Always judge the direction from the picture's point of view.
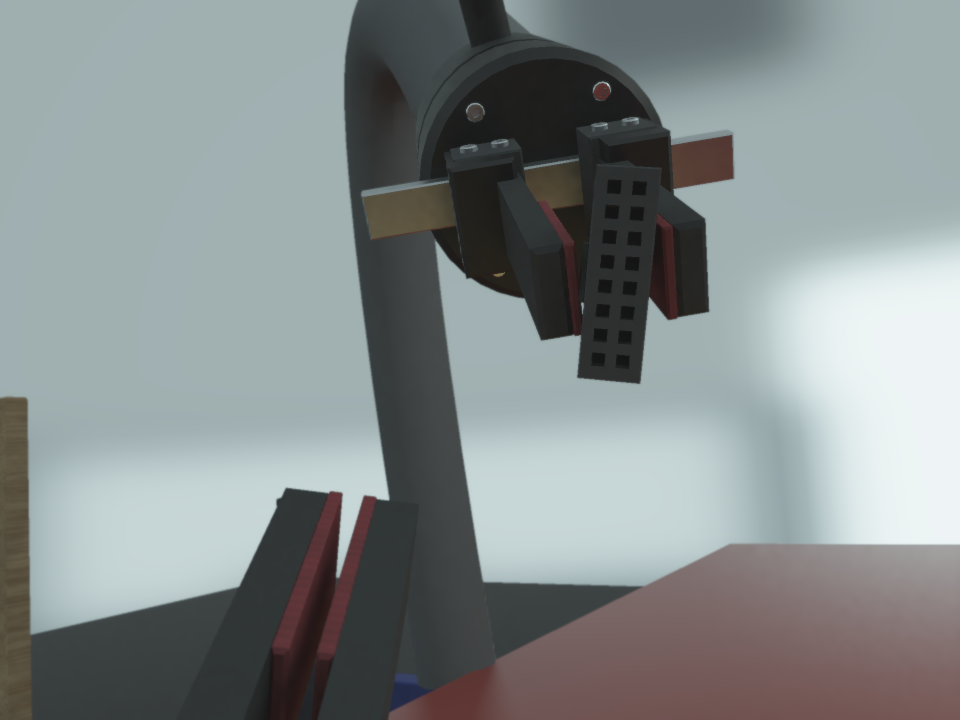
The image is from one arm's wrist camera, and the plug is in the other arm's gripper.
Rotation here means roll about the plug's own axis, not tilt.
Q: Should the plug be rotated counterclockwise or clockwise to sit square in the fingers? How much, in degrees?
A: Counterclockwise, 14°
